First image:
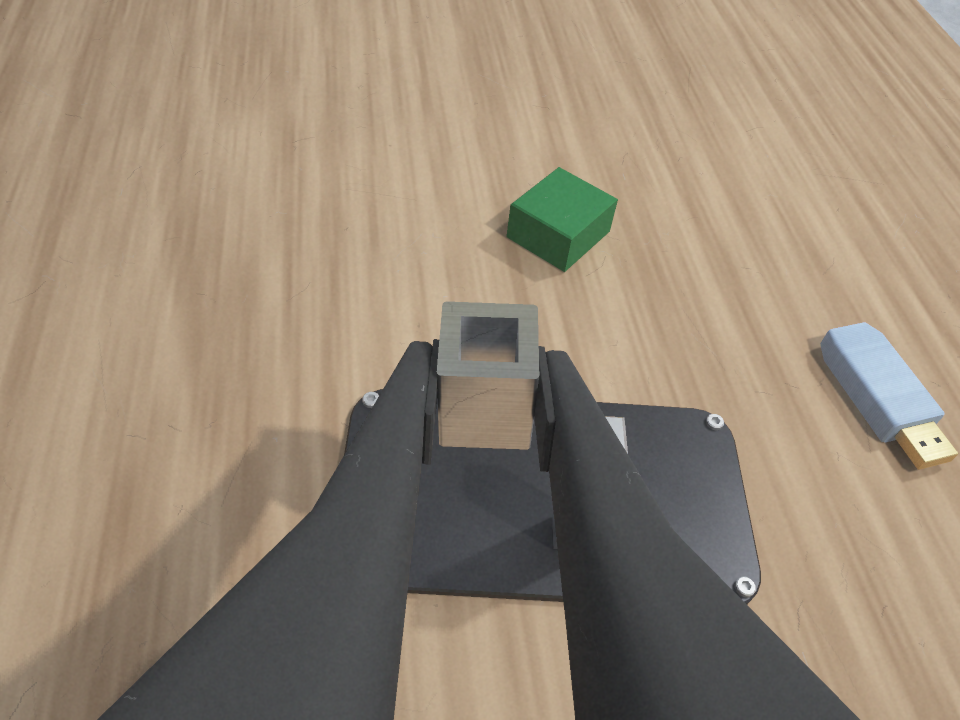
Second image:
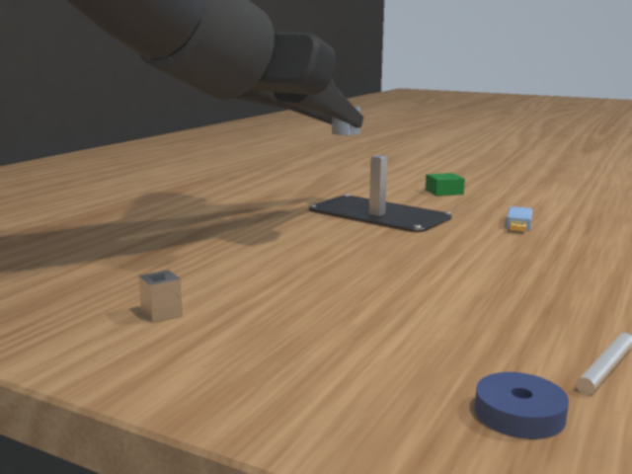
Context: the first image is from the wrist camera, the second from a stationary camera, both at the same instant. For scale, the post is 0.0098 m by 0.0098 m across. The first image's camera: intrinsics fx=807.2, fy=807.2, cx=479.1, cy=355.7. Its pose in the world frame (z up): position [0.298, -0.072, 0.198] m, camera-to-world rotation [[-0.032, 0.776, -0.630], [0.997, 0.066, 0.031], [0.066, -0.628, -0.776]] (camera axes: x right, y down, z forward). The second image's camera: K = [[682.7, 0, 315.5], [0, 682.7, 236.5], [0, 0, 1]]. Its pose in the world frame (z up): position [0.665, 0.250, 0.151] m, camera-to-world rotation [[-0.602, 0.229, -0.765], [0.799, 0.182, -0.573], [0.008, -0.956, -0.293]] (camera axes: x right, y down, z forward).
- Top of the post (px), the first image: (604, 432)
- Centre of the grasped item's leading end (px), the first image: (485, 411)
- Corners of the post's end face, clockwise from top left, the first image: (585, 415), (621, 418), (624, 449), (587, 446)
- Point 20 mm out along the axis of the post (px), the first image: (623, 376)
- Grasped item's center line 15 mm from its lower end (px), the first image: (487, 363)
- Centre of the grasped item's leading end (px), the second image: (346, 134)
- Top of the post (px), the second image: (379, 156)
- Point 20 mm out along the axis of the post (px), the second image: (380, 131)
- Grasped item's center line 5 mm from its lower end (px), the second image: (346, 128)
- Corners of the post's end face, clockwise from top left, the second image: (372, 156), (377, 155), (386, 156), (380, 157)
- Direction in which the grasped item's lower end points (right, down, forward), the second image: [0.02, 0.97, 0.25]
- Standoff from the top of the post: 16 mm
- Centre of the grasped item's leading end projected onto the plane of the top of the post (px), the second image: (345, 153)
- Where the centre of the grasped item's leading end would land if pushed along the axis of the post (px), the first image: (480, 455)
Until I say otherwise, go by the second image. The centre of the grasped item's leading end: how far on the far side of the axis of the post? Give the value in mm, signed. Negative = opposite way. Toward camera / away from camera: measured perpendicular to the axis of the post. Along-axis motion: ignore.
8
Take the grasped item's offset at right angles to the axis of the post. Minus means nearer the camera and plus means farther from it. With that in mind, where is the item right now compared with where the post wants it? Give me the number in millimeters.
+8 mm
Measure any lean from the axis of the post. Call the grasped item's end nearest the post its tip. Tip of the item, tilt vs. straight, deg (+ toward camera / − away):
2°
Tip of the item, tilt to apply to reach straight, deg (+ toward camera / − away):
-2°
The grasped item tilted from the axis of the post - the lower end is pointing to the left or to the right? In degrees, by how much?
2° right
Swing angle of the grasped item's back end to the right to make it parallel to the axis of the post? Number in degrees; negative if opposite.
2
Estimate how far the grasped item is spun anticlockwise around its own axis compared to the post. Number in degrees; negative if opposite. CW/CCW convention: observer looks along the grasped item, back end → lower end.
0
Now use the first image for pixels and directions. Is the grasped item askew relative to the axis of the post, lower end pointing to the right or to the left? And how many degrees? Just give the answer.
3° right
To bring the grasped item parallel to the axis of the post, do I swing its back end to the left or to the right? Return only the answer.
Right
